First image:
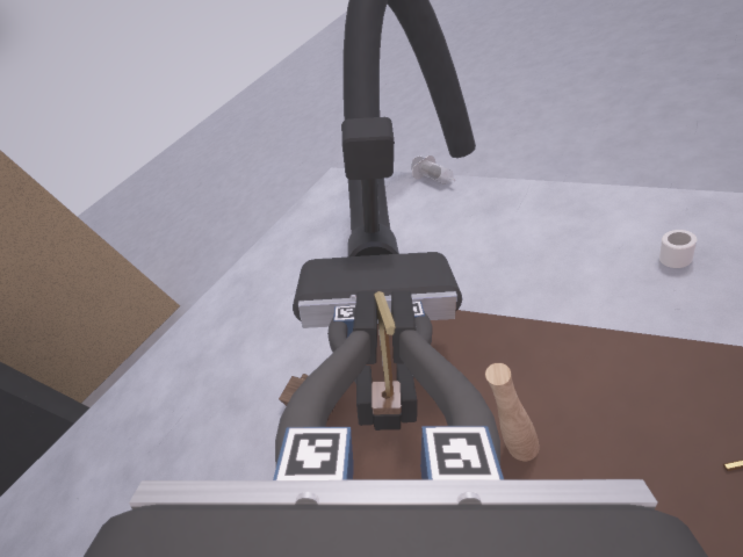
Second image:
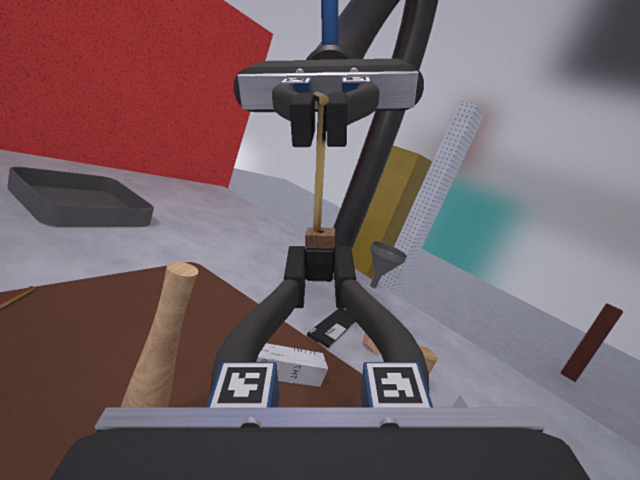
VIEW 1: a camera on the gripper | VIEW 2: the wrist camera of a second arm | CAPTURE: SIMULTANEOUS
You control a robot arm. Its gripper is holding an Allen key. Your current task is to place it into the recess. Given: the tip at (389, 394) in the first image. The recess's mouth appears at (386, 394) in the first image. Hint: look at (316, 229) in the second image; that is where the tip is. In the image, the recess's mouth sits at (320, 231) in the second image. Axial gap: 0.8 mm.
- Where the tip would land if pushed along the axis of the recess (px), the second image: (316, 231)
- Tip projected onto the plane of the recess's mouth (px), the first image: (389, 394)
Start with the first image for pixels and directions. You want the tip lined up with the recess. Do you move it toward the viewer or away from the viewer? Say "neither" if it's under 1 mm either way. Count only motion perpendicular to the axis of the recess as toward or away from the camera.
neither
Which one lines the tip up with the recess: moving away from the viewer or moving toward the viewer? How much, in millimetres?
0 mm
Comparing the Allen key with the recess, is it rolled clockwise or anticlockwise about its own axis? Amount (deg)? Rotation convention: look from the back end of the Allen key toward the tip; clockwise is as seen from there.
Can't tell exactly from this view: somewhere between 9 deg clockwise and 26 deg anticlockwise. A closer look or another angle would help.
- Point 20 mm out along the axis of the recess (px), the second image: (321, 190)
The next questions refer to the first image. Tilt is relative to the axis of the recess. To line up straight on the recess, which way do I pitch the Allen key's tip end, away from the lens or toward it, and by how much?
Away from the lens, 9°
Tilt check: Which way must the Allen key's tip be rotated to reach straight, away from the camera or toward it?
The tip must be rotated 9° away from the camera.
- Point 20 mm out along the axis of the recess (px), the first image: (385, 370)
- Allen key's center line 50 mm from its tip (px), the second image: (322, 121)
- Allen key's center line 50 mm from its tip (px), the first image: (381, 314)
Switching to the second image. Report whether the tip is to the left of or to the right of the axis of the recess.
Left
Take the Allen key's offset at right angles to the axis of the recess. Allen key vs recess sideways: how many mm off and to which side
2 mm, left
